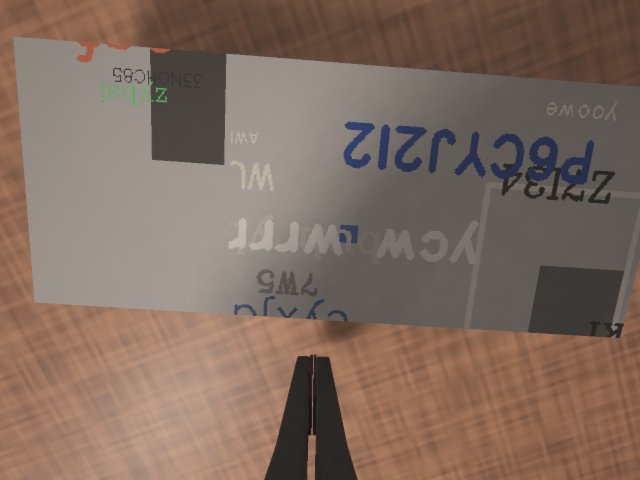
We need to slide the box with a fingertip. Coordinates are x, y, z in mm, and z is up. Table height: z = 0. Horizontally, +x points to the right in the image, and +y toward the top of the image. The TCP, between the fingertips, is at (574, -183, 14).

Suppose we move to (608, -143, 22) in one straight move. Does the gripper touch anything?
Yes.
